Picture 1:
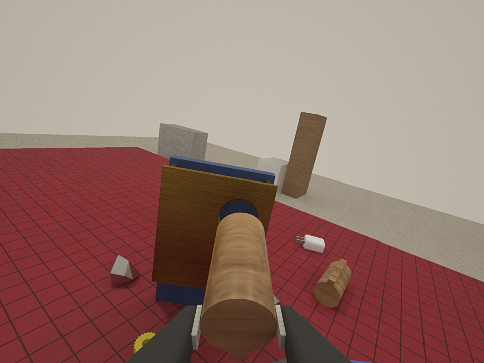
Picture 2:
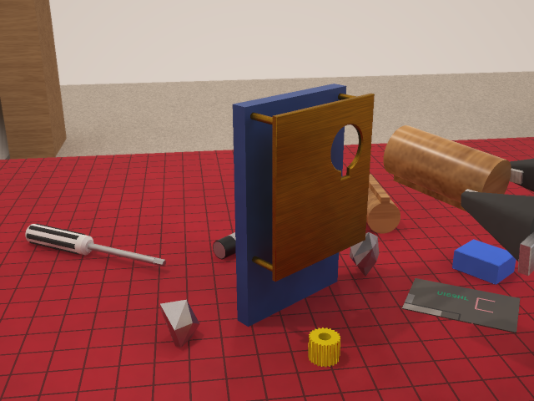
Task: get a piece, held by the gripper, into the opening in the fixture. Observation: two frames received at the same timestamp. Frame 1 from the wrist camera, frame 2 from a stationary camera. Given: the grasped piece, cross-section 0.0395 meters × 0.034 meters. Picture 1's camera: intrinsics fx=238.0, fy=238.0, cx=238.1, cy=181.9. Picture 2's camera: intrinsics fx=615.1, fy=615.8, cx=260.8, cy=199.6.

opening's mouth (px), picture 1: [238, 217]
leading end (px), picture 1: [240, 233]
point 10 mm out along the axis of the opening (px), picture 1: [238, 222]
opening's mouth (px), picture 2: [347, 148]
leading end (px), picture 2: [399, 149]
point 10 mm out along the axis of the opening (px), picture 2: [358, 151]
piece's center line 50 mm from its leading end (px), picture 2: [464, 174]
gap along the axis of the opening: 45 mm
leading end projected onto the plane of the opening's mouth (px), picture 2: [347, 136]
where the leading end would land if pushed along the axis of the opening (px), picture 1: [240, 208]

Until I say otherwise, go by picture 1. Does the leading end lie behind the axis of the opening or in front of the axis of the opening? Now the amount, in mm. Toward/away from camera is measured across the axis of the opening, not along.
in front, 9 mm

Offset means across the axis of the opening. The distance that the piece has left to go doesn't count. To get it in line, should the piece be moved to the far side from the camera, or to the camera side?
To the far side from the camera, 9 mm.

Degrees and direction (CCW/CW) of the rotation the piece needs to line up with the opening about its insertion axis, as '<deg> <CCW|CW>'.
10 CW

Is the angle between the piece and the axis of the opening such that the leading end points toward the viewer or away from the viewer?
toward

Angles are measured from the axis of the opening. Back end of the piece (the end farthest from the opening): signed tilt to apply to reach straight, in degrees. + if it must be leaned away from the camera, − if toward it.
-6°

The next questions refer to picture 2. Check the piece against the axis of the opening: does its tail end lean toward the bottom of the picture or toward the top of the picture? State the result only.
down

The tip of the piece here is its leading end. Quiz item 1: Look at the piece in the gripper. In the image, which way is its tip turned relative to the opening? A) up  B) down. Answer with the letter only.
A
